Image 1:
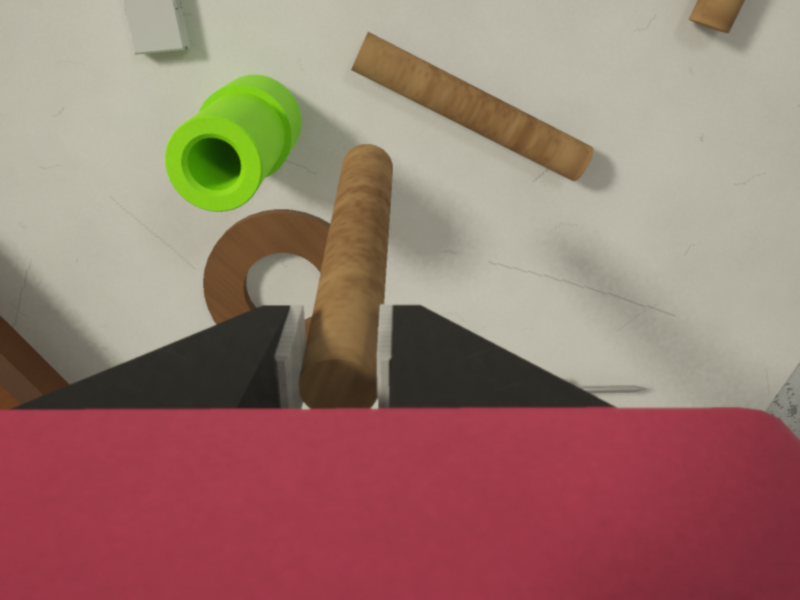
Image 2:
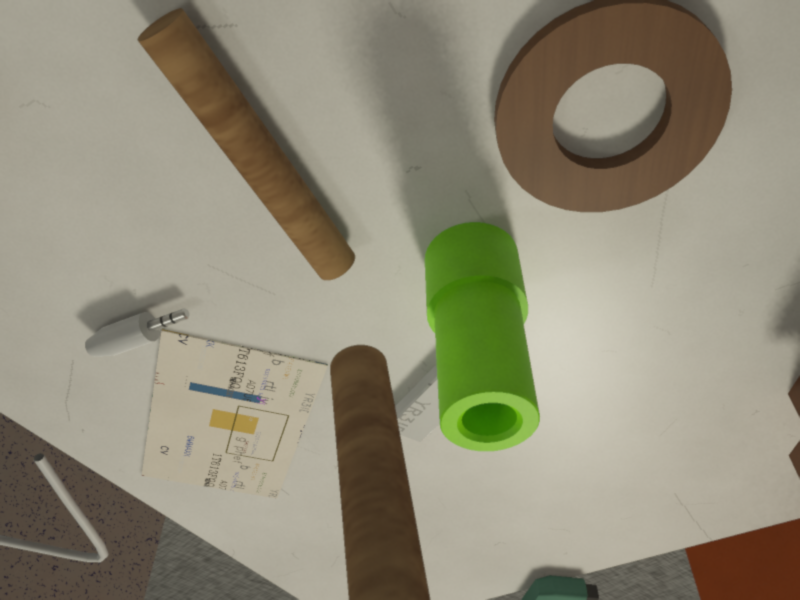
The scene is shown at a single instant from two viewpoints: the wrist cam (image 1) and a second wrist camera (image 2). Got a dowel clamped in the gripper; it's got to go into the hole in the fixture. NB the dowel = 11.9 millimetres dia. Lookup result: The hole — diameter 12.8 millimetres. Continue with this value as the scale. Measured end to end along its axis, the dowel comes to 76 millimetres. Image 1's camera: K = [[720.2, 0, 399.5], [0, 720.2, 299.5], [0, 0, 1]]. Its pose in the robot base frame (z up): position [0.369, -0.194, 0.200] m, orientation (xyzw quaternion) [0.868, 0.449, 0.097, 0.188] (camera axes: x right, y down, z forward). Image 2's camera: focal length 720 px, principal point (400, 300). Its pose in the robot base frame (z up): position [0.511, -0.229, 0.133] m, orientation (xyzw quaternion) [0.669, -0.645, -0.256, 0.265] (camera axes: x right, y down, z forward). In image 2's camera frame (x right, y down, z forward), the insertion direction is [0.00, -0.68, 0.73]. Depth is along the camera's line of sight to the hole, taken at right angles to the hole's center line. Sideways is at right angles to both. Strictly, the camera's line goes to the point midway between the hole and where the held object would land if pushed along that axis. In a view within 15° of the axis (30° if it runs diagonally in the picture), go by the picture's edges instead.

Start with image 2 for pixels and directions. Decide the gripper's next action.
Swing the dowel's tail end 8° to the left and 8° away from the viewer, pivoting on its tip. Shift the dowel 28 mm to the right and 24 mm away from the viewer. Then push it straight in.
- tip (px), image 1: (367, 167)
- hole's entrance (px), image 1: (213, 165)
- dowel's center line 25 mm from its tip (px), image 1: (360, 220)
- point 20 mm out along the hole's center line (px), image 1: (190, 188)
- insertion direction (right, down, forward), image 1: [0.00, -0.41, 0.91]
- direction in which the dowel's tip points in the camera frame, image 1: [0.02, -0.58, 0.81]
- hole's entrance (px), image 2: (489, 423)
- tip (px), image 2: (358, 367)
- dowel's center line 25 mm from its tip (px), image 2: (370, 457)
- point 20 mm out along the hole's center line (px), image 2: (498, 500)
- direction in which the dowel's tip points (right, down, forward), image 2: [-0.13, -0.57, 0.81]
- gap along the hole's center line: 2 mm
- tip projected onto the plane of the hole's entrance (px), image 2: (359, 358)
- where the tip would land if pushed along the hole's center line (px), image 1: (368, 165)
